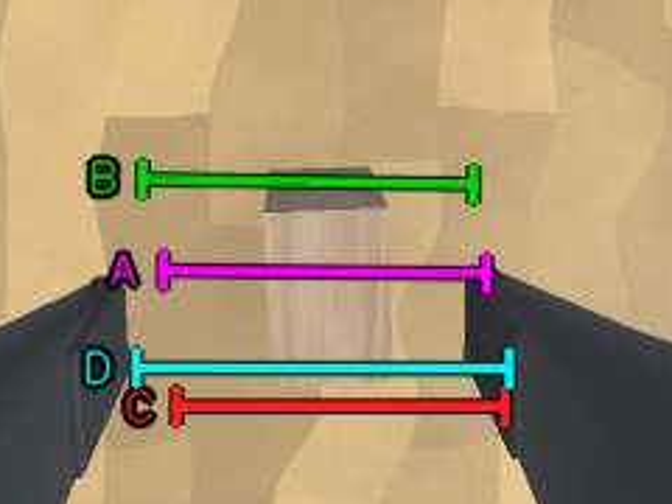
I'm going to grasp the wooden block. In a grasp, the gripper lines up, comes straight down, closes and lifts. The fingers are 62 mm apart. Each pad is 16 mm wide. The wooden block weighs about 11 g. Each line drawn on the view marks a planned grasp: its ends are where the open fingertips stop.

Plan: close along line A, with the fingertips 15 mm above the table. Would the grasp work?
Yes.
